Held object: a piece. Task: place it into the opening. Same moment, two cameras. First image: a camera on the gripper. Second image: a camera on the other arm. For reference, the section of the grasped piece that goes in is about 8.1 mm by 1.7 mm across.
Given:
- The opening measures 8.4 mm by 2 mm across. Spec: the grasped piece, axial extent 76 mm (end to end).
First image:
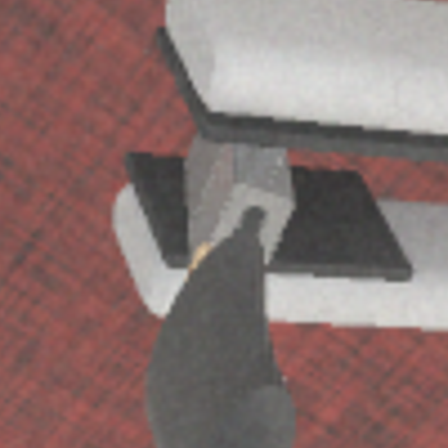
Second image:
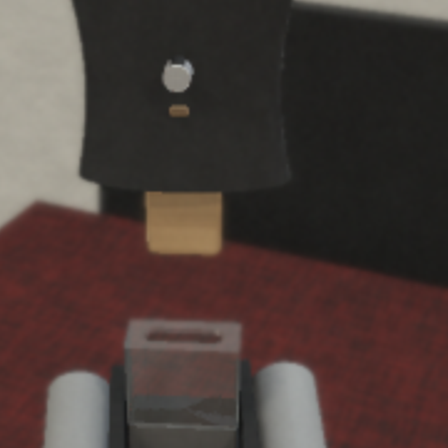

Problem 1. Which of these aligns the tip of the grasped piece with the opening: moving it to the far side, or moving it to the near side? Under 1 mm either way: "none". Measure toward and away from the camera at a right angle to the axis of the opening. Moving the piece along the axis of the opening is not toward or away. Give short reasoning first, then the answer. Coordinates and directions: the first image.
The first image: tip at (194, 277), opening at (242, 245)
The second image: tip at (184, 250), opening at (183, 335)
Let g be the gap along the axis, d the offset away from the first image's camera, and s the offset to the right in the first image
s ≈ -4.7 mm
In the first image it looks 2.4 mm out along the axis: 0.53 g + 0.85 d + 0.02 s = 2.4
In the second image it looks 9.3 mm out along the axis: 0.85 g - 0.18 d - 0.5 s = 9.3
Solving: g = 7.8 mm, d = -1.9 mm
Answer: far side
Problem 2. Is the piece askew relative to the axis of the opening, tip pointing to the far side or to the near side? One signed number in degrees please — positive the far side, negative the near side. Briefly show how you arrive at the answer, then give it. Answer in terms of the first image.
Tip at (194, 277)
20 mm back along its center line: (214, 412)
If it were straight, that would be at (202, 409)
The difference has a component of 4.3 px to the far side
At about 9.58 px/mm, that's 4.3 / 9.58 = 0.4 mm
Its rear end leans asin(0.4 / 20) = 1° that way, so its tip points to the near side
Answer: -1
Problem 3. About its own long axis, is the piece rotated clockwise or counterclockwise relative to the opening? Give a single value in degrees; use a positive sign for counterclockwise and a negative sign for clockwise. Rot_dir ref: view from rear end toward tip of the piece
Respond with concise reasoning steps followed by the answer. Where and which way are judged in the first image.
Across its tip, its midline runs from (186, 275) to (202, 279)
Matched to the opening, that would run from (186, 275) to (202, 279)
So it's rolled about 0°
Answer: 0
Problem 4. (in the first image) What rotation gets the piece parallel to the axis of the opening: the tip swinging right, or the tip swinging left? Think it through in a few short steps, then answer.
Tip at (194, 277)
20 mm back along its center line: (214, 412)
If it were straight, that would be at (202, 409)
The difference has a component of 11.7 px right
At about 11.86 px/mm, that's 11.7 / 11.86 = 1.0 mm
Its rear end leans asin(1.0 / 20) = 3° that way, so its tip points left
Answer: right
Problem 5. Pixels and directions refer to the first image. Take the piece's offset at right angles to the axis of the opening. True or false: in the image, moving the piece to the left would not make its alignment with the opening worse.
False
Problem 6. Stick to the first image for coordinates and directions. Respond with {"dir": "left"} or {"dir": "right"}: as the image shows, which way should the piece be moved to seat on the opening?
{"dir": "right"}
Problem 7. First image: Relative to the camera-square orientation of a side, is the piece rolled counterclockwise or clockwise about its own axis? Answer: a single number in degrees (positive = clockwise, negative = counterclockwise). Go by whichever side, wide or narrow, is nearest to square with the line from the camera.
28
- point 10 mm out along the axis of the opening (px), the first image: (248, 304)
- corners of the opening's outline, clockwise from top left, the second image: (146, 329), (221, 331), (221, 341), (144, 338)
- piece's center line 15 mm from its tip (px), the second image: (182, 122)
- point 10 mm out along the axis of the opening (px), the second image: (182, 253)
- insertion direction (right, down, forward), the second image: [0.01, 0.87, 0.50]
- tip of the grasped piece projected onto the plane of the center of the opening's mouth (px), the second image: (184, 311)
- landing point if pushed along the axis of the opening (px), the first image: (191, 232)
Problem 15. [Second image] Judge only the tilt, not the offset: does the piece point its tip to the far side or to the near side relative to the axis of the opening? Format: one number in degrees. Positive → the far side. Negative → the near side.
3
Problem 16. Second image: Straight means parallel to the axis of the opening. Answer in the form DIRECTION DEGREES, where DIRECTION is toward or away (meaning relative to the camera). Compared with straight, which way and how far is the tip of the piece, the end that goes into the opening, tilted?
away 3
